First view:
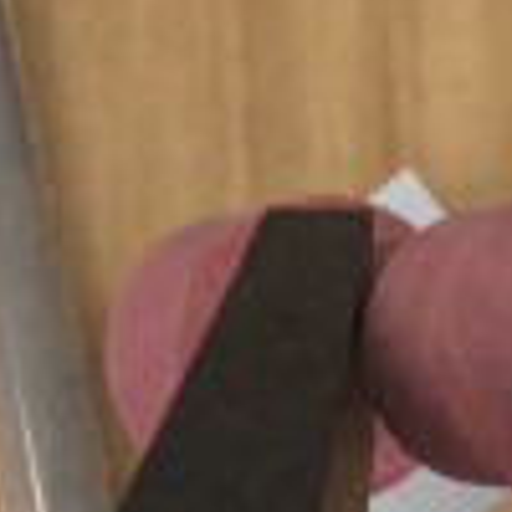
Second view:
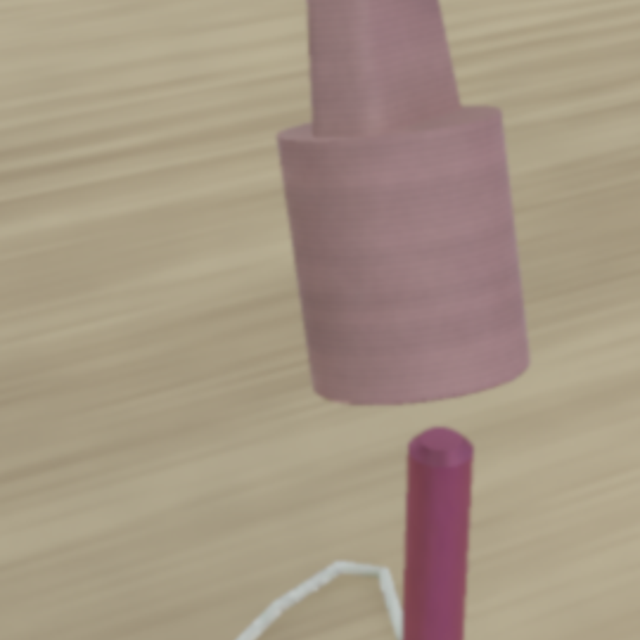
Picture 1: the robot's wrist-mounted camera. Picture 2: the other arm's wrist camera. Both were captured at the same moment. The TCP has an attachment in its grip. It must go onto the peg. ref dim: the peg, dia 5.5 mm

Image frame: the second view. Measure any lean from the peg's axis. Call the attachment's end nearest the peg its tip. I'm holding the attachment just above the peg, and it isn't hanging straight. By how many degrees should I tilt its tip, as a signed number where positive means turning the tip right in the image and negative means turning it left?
-9°
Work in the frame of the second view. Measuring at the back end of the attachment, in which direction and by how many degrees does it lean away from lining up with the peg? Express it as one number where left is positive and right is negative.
+9°
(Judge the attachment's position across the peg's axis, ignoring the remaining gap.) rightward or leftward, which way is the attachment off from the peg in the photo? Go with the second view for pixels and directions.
leftward
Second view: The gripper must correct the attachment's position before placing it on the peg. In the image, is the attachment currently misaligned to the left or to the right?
To the left
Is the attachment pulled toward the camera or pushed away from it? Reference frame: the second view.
pulled
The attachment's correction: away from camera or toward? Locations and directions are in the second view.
Away from the camera.
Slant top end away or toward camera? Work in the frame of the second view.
toward
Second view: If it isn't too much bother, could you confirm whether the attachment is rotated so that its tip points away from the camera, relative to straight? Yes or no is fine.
No
